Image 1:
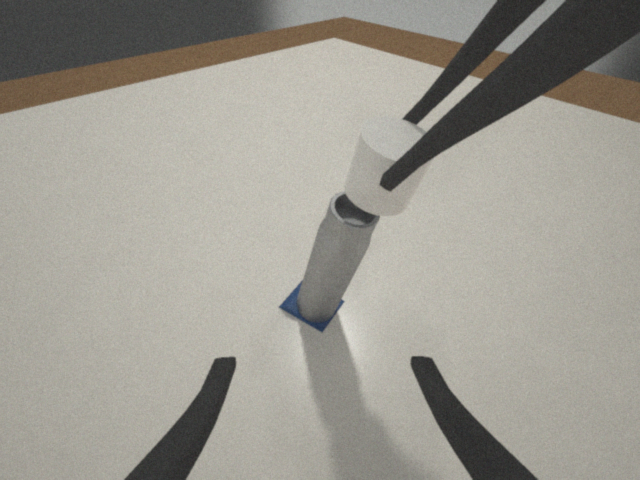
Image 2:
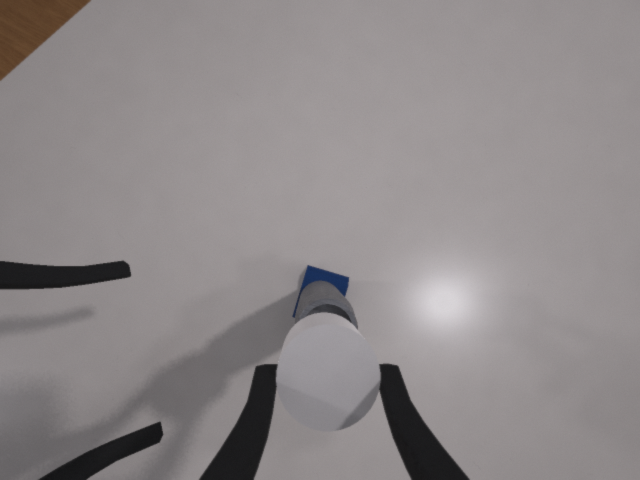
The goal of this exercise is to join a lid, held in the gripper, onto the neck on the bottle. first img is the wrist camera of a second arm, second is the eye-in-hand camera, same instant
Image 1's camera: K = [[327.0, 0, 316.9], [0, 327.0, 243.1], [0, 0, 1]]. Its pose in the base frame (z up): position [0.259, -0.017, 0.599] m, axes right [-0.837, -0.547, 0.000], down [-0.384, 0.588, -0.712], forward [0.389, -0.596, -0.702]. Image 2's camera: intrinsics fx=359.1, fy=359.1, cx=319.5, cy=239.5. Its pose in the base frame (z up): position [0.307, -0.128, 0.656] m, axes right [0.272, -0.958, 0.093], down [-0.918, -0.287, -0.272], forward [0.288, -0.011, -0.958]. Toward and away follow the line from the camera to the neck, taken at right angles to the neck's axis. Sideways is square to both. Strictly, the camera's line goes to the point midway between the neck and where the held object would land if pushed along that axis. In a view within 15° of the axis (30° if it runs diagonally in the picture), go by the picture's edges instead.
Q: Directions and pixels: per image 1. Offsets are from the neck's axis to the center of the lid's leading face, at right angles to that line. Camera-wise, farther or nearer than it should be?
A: Nearer
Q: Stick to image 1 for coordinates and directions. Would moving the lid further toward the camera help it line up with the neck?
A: No
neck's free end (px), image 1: (355, 208)
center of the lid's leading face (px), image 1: (376, 191)
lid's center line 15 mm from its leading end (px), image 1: (387, 166)
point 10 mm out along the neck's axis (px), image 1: (360, 195)
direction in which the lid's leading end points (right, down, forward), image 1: [-0.18, 0.62, 0.76]
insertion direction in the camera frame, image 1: [-0.19, 0.61, 0.77]
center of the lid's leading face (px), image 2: (323, 354)
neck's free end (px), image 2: (327, 329)
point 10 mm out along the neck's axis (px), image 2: (328, 334)
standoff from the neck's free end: 18 mm
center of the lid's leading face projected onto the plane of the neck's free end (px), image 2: (322, 344)
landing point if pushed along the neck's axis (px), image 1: (365, 215)
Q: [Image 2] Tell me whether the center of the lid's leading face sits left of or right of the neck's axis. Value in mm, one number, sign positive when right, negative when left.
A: -2
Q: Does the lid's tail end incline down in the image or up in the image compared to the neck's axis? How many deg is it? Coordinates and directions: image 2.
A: 1.1 degrees up
